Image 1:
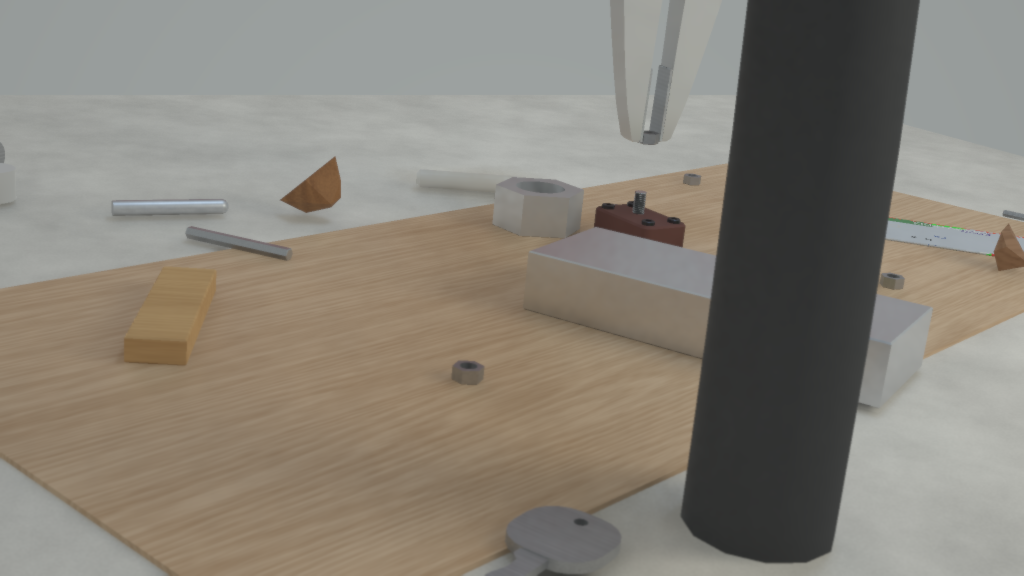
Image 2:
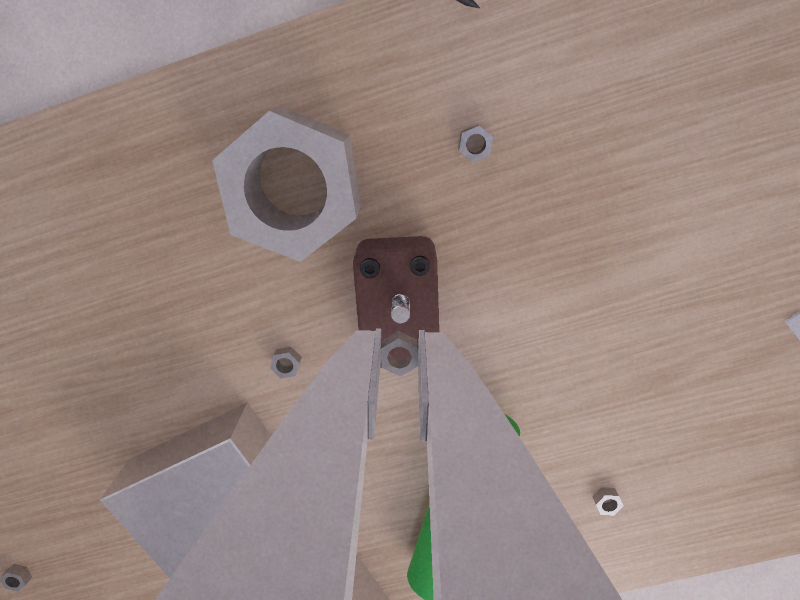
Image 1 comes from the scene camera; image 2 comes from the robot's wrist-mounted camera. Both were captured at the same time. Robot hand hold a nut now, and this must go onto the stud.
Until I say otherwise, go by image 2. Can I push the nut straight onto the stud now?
Yes. It's lined up and straight, so push it straight on.
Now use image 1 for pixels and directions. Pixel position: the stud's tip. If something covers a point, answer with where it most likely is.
(640, 191)
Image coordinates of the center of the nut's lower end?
(647, 142)
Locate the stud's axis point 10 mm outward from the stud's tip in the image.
(643, 171)
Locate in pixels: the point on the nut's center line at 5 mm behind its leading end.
(648, 132)
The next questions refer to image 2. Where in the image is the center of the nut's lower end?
(399, 349)
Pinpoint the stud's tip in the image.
(400, 314)
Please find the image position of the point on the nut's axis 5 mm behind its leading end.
(399, 357)
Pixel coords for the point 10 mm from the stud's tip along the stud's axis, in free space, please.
(400, 328)
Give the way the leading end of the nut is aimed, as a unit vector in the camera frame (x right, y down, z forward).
[0.01, -0.37, 0.93]
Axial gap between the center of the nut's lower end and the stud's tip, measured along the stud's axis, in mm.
23.9 mm
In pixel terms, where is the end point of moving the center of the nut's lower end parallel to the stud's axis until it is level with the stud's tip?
(400, 314)
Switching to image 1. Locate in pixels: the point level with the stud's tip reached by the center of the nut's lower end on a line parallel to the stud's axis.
(640, 191)
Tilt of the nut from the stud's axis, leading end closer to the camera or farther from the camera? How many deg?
0°
